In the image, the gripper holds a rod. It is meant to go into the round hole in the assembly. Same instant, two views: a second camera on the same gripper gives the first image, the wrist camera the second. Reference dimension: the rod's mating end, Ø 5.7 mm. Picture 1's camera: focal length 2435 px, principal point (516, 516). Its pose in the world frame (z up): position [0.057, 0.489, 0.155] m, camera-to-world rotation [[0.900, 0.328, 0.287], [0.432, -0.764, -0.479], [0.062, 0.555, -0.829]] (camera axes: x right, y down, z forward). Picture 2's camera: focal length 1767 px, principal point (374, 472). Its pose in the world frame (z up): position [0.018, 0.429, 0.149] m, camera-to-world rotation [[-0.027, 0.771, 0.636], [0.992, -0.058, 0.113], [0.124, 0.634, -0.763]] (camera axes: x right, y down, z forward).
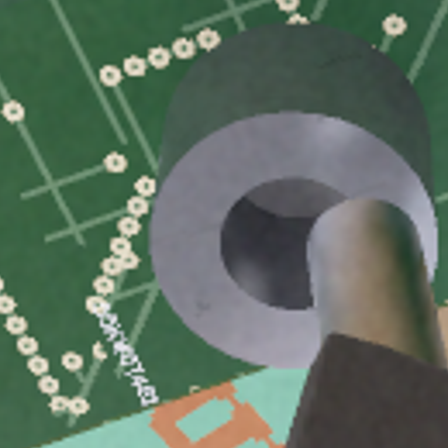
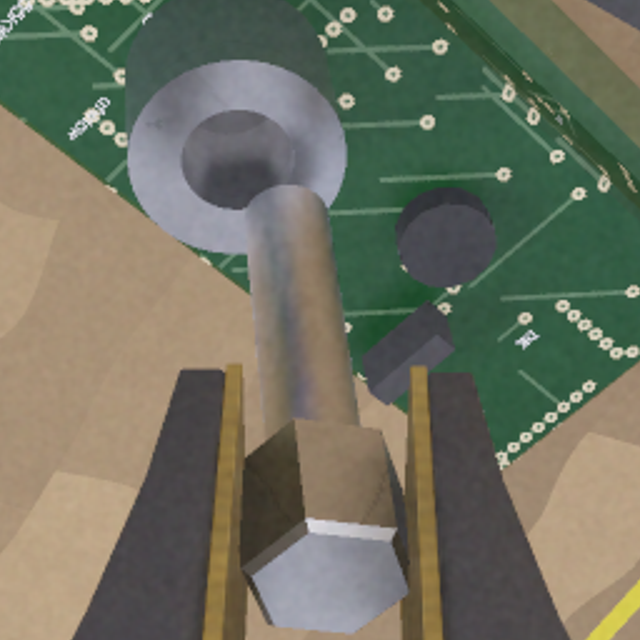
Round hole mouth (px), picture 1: (294, 244)
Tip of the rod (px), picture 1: (363, 248)
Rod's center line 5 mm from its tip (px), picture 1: (373, 300)
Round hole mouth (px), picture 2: (237, 160)
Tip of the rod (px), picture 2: (286, 219)
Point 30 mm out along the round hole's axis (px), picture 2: (273, 434)
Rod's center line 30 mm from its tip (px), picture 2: (327, 548)
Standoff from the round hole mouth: 3.7 mm
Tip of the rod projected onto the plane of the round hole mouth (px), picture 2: (281, 191)
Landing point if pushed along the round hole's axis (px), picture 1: (363, 215)
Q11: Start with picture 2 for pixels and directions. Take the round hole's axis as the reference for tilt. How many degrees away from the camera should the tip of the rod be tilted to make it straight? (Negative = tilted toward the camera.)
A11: 5.5°
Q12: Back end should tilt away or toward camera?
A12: toward
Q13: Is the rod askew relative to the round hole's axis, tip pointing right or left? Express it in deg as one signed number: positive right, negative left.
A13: 1.2
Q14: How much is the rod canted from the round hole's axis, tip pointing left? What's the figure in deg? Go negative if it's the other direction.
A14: -1.2
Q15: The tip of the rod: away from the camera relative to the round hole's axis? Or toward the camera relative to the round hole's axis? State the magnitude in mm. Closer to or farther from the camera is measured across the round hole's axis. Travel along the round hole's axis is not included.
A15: Away, 2.9 mm
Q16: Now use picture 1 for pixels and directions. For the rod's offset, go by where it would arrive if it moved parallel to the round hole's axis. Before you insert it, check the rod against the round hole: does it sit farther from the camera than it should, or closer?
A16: Closer
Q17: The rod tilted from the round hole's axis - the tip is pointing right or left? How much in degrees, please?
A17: Left, 5.0°
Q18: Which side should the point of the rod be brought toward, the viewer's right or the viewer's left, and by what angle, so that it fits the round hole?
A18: The viewer's right, 5.0°
